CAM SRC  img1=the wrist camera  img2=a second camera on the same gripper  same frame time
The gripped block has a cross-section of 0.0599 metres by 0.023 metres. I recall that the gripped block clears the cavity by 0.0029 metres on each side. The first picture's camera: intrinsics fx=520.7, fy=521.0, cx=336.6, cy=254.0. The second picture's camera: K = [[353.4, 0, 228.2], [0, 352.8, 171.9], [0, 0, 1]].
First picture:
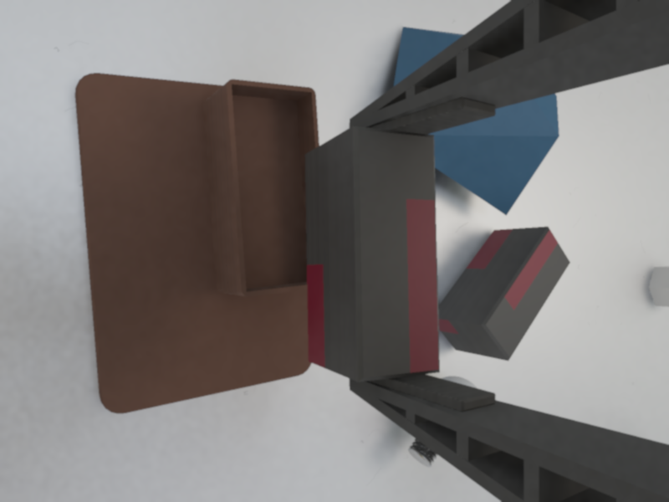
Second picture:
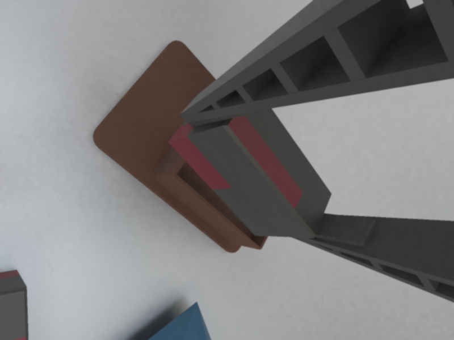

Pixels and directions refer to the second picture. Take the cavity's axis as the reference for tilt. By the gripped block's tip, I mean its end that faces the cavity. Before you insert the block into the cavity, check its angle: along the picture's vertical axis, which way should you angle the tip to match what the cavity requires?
Up
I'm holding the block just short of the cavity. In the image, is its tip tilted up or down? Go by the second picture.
Down
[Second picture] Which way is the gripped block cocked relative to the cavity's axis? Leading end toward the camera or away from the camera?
toward
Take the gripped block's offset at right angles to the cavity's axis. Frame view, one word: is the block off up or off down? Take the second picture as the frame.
up
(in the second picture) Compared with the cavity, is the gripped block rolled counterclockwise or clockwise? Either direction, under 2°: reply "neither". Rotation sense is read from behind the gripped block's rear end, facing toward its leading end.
clockwise
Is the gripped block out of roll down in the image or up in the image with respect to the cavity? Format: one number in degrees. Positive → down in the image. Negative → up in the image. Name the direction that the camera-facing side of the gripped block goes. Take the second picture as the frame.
-4.1
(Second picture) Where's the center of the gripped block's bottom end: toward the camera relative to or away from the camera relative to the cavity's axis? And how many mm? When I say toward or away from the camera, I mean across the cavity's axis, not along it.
toward, 23.0 mm
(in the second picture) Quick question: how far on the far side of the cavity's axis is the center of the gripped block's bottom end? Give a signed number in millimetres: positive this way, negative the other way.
-23.0
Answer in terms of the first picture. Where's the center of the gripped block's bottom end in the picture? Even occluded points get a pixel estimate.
(341, 257)
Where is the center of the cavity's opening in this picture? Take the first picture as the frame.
(280, 188)
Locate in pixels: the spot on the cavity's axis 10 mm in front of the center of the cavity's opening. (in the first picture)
(293, 184)
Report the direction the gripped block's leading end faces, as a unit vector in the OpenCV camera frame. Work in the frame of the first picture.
[-0.41, 0.04, 0.91]
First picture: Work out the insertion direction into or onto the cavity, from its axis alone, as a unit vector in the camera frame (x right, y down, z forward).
[-0.52, 0.01, 0.85]
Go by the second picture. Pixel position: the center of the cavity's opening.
(235, 191)
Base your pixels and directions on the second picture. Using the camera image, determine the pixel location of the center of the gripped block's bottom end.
(226, 173)
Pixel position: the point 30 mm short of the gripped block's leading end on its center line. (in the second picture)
(279, 165)
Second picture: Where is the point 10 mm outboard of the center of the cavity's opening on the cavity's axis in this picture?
(247, 191)
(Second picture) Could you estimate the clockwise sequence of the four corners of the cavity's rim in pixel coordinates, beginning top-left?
(207, 129), (282, 205), (260, 247), (176, 174)
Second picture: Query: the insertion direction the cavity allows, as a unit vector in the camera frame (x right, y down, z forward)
[-0.59, 0.03, 0.80]
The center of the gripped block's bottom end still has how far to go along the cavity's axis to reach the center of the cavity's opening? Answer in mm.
23.8 mm
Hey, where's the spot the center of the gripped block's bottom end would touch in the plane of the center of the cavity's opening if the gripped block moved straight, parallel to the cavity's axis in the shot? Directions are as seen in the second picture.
(197, 174)
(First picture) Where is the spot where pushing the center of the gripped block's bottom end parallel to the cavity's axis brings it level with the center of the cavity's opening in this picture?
(304, 257)
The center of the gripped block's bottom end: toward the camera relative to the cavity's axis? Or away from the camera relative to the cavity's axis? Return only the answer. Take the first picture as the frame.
away
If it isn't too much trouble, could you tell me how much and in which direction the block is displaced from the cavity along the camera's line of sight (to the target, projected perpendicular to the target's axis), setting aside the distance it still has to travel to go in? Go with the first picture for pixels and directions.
5.2 mm away from the camera
